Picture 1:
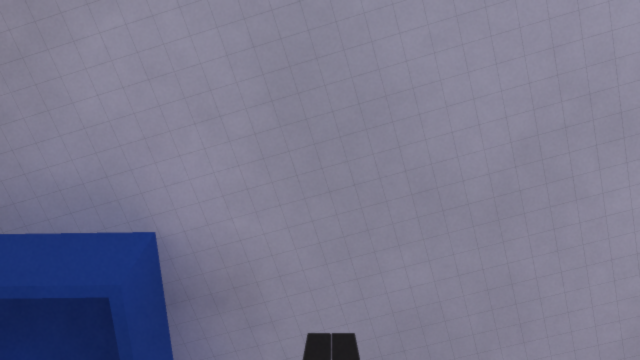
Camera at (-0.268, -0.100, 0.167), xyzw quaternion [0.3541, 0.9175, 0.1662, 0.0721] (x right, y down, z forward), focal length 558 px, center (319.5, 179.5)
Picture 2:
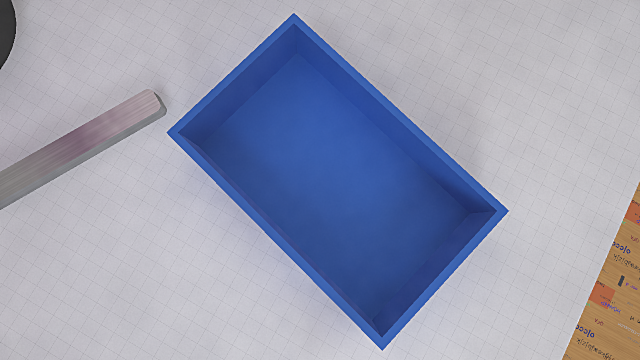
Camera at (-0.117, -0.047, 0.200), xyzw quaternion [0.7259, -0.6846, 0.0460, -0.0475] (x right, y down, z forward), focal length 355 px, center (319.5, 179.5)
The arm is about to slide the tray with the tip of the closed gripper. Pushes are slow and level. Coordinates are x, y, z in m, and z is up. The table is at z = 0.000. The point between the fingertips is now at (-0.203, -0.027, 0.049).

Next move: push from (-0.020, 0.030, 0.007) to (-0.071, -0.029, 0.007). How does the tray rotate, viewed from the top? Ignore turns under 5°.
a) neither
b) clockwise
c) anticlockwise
a
